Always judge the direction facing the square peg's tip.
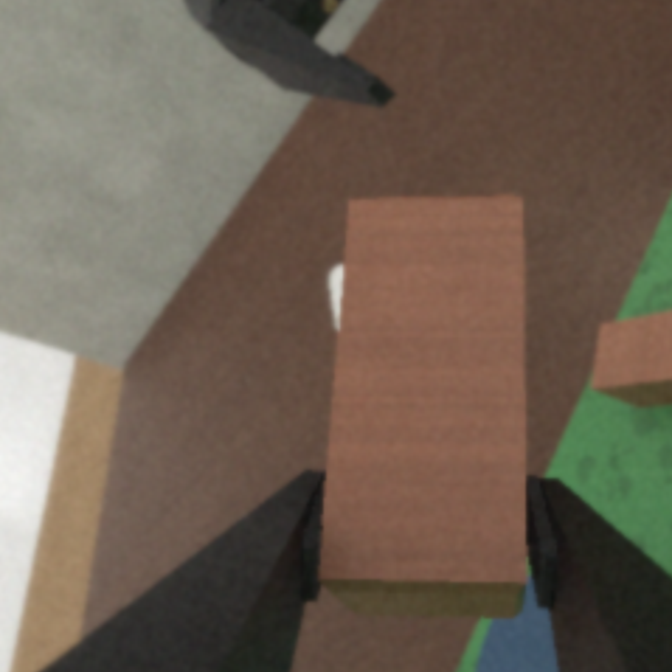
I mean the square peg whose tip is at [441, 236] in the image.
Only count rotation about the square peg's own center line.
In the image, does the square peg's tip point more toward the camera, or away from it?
away
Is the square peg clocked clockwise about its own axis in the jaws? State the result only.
yes
